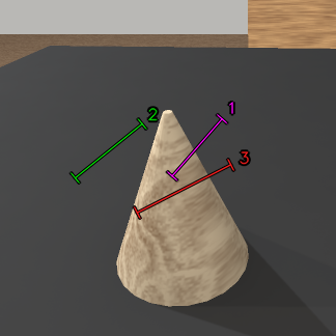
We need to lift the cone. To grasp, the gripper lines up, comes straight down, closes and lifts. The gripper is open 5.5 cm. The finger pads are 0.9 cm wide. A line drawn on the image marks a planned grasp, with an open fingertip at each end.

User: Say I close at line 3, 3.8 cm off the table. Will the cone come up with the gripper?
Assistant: Yes.
